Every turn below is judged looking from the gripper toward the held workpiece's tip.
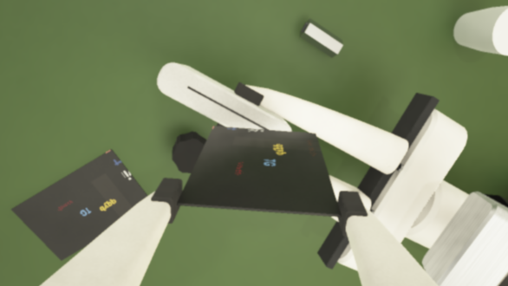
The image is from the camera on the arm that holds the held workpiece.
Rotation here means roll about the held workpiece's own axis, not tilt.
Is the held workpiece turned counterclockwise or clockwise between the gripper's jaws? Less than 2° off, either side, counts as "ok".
ok
